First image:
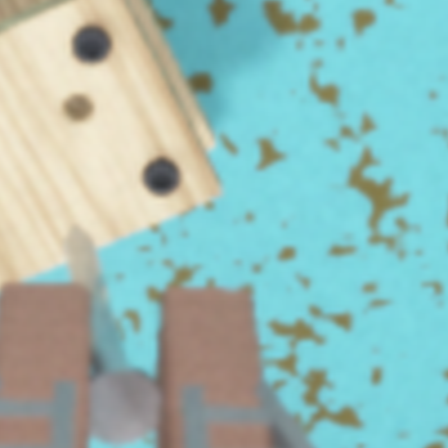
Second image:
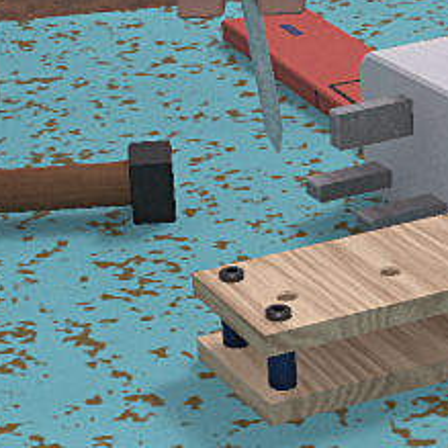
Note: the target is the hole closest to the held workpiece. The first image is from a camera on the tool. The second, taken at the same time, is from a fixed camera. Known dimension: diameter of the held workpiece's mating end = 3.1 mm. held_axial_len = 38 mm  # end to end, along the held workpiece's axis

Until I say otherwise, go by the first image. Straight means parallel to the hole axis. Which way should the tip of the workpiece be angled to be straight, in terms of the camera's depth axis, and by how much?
Toward the camera, 6.0°

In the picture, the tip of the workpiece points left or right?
left

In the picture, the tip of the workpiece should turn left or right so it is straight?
right

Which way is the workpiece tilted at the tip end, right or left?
Left
